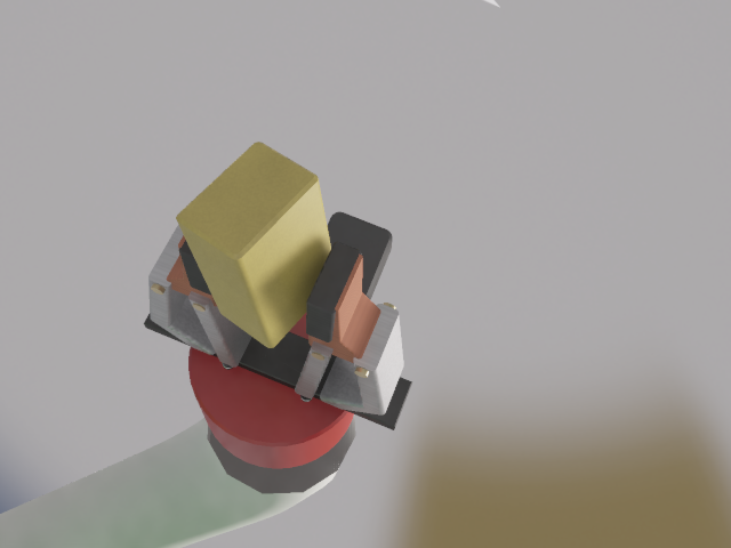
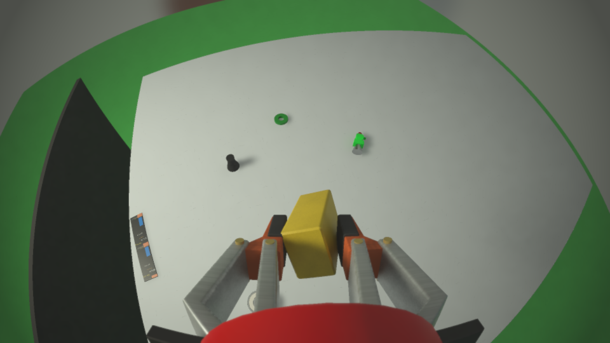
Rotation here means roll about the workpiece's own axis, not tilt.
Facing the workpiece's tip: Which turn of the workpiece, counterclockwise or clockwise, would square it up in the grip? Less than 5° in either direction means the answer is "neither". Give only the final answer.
counterclockwise
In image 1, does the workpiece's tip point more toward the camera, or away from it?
toward
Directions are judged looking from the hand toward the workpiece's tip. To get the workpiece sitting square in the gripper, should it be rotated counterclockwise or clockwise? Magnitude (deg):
17° clockwise
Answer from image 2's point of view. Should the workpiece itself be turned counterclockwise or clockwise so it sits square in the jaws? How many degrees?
17° clockwise
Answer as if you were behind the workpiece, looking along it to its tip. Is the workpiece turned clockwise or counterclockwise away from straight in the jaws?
counterclockwise
